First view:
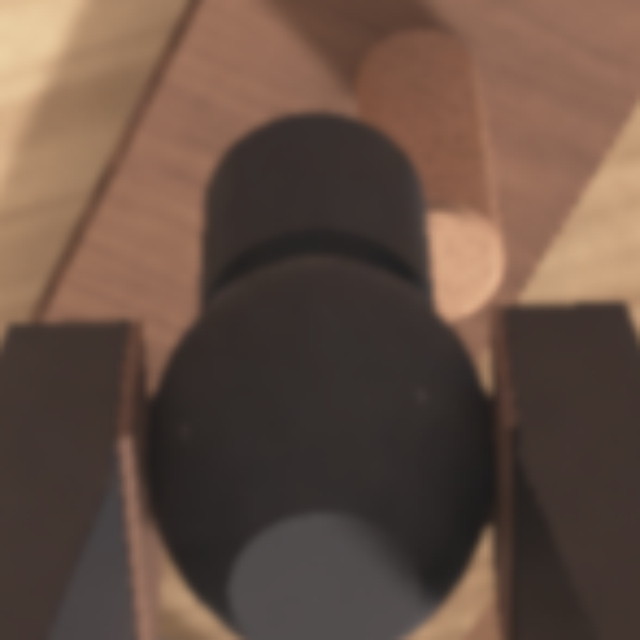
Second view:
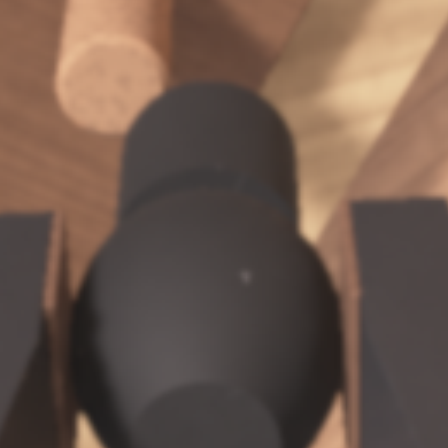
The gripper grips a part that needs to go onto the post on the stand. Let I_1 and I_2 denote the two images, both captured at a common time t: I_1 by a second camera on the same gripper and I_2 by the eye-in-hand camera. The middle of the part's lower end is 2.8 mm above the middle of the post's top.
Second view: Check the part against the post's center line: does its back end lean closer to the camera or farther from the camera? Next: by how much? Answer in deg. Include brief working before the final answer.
If it were straight, the part would be seen about 27° from end-on
It's seen about 27° from end-on
Its back end leans 27 - 27 = 0°
So: 0°

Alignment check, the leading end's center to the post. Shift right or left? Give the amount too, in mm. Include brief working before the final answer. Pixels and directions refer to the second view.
Leading end at (209, 159), post at (112, 89)
Gap along the axis ≈ 2.8 mm
Pushed straight on, it lands at (209, 147)
Its miss has a component of 98.4 px right
Scale that way ≈ 9.34 px/mm
Offset = 98.4 / 9.34 = 10.5 mm
So: Left, 10.5 mm

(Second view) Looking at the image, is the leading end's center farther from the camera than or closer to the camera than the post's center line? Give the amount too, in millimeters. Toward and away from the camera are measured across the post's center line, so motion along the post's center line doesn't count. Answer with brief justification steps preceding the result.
The second view: leading end at (209, 159), post at (112, 89)
The first view: leading end at (314, 211), post at (433, 266)
Let g be the gap along the axis, d the offset away from the second view's camera, and s the offset to the right in the second view
s ≈ 10.5 mm
In the second view it looks 6.5 mm out along the axis: 0.42 g + 0.91 d - 0.05 s = 6.5
In the first view it looks -5.5 mm out along the axis: 0.49 g - 0.86 d - 0.12 s = -5.5
Solving: g = 2.7 mm, d = 6.5 mm
So: Farther, 6.5 mm

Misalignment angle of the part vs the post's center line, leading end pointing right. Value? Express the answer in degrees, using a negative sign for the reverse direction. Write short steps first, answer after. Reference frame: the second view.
Leading end at (209, 159)
50 mm back along its center line: (205, 421)
If it were straight, that would be at (211, 422)
The difference has a component of 5.9 px left
At about 11.64 px/mm, that's 5.9 / 11.64 = 0.5 mm
Its back end leans asin(0.5 / 50) = 1° that way, so its leading end points right
So: 1
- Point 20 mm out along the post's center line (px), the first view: (443, 389)
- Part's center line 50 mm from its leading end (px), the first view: (323, 560)
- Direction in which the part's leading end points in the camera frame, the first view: [0.00, -0.55, 0.84]
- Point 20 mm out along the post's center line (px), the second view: (105, 175)
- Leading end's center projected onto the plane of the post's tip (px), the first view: (314, 195)
